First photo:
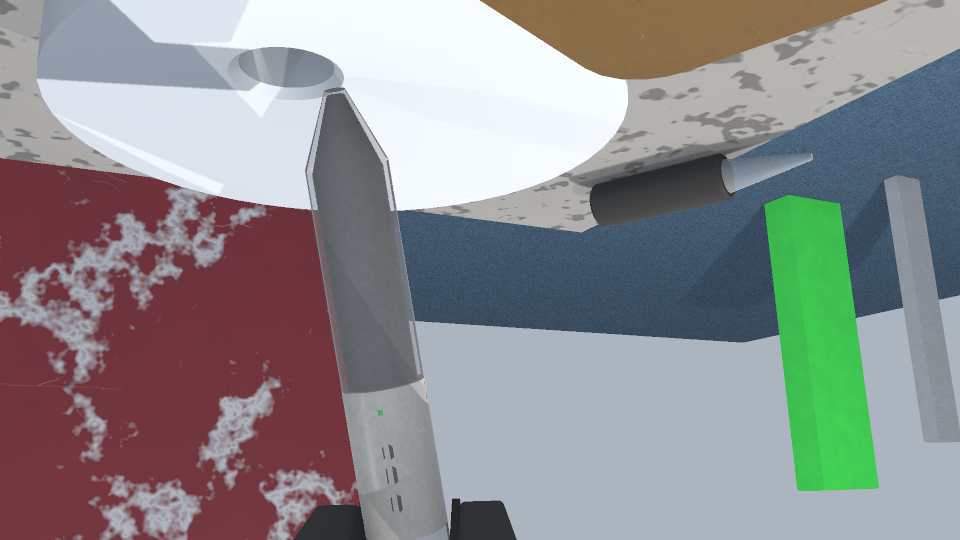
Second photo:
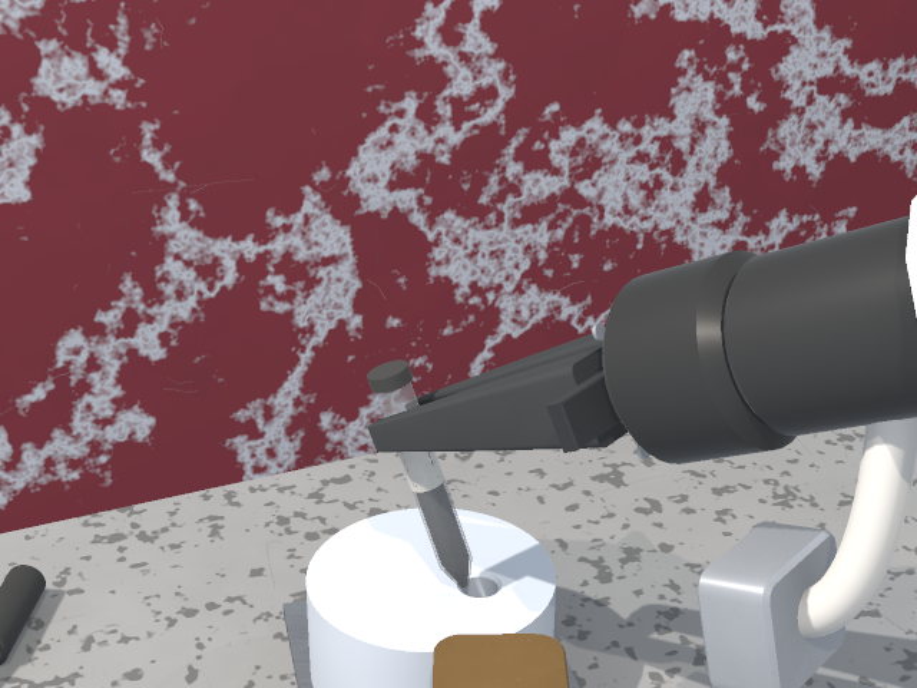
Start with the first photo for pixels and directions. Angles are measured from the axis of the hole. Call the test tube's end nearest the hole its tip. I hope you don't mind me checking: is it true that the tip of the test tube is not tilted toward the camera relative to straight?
No

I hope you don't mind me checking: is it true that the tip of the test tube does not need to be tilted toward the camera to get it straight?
Yes

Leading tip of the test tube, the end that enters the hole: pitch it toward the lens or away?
Away

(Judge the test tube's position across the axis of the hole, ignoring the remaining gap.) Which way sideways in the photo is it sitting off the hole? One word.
right

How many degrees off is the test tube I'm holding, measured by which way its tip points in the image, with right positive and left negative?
-11°

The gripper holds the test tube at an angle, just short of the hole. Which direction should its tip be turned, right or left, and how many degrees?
Right, 11 degrees
